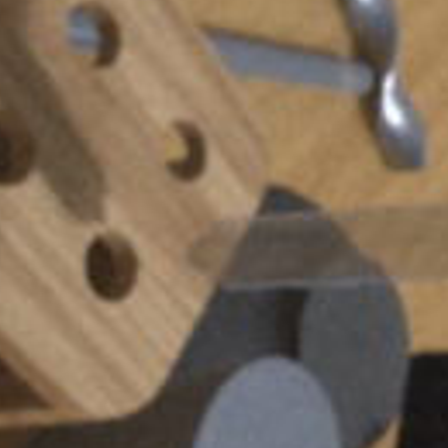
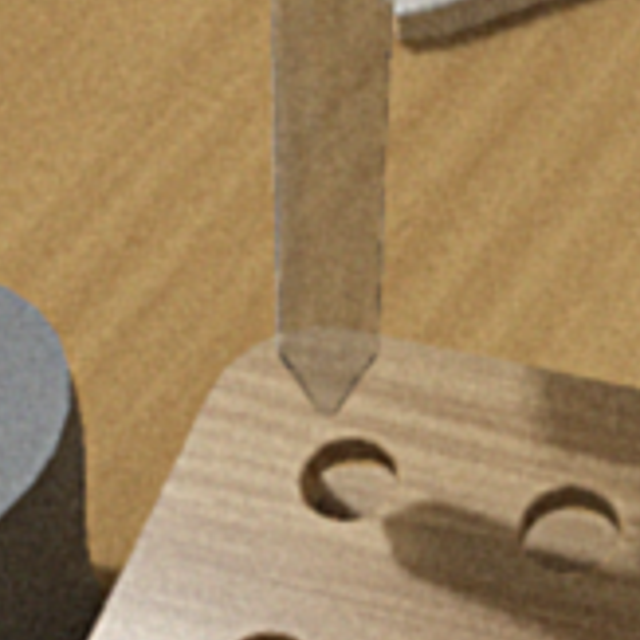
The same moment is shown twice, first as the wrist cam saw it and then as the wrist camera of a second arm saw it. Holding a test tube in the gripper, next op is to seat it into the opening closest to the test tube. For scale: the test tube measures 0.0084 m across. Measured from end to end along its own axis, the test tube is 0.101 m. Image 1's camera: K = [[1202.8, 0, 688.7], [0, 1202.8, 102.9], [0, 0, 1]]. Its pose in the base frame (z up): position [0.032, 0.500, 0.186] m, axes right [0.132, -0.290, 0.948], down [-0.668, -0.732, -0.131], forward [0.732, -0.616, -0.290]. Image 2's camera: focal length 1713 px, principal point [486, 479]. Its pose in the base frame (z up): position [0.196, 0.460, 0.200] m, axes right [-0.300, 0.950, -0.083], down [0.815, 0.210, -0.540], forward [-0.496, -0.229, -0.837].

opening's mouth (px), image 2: [348, 478]
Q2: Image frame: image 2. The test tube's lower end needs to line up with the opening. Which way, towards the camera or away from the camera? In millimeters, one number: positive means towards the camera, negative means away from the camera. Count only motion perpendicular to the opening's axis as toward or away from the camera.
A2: -0.2
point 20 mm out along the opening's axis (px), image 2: [312, 347]
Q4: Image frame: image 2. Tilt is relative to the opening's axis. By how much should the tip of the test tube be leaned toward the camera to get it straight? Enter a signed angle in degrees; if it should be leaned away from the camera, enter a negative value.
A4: -5°
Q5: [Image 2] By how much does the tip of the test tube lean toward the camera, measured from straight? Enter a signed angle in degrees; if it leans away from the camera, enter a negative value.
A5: 5°
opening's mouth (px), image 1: [112, 265]
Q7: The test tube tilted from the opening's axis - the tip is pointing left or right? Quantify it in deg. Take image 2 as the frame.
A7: 11° left
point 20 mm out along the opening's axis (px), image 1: [244, 250]
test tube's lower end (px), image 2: [327, 406]
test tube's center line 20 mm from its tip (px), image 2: [329, 232]
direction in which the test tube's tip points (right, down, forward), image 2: [-0.08, 0.64, 0.76]
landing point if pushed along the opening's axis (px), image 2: [347, 480]
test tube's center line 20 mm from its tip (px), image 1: [305, 249]
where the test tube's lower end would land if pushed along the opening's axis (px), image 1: [113, 264]
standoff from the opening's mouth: 11.9 mm
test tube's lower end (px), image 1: [190, 255]
